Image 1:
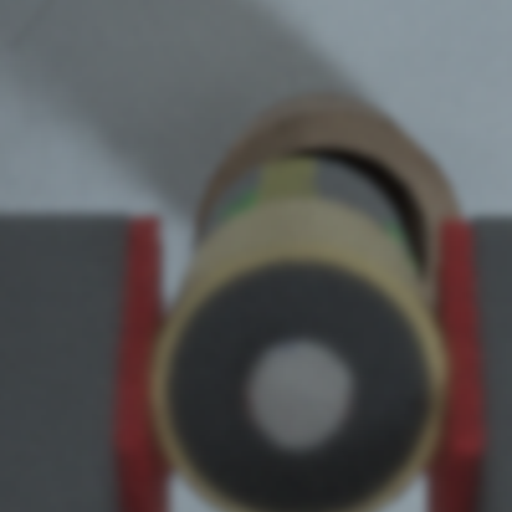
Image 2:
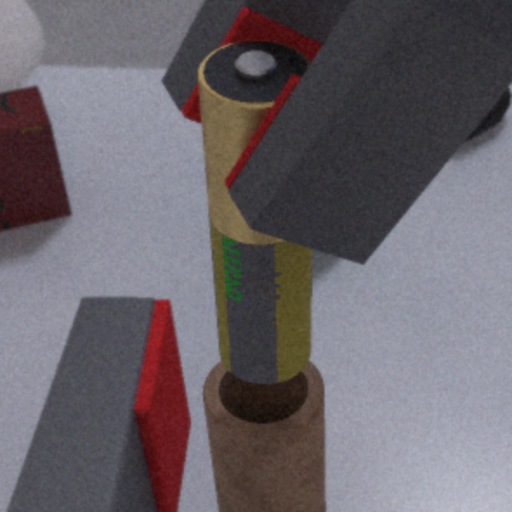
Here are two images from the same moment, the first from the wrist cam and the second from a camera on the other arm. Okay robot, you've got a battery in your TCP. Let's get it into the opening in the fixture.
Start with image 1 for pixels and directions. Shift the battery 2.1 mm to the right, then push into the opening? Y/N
Yes. It's already straight, so go ahead.
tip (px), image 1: (301, 262)
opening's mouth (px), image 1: (329, 246)
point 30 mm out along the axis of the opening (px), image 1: (335, 292)
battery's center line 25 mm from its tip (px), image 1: (300, 315)
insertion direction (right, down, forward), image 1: [0.03, -0.20, 0.98]
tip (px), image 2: (265, 351)
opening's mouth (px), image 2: (263, 388)
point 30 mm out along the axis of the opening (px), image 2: (253, 252)
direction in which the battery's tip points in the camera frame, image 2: [-0.03, 0.62, 0.78]
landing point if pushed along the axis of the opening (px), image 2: (268, 397)
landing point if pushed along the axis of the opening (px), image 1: (301, 247)
